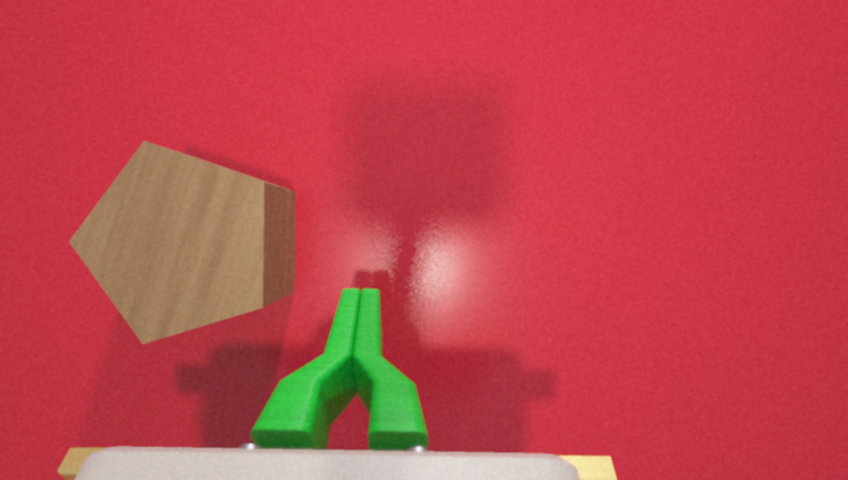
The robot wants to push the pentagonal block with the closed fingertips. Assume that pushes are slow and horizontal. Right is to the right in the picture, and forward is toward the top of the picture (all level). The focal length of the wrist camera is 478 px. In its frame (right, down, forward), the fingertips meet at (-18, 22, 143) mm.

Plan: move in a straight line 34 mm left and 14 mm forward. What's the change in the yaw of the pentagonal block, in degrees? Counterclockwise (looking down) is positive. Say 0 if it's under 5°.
0

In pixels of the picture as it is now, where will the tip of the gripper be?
(247, 267)

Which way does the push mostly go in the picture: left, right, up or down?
left

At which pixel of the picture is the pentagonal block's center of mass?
(204, 241)
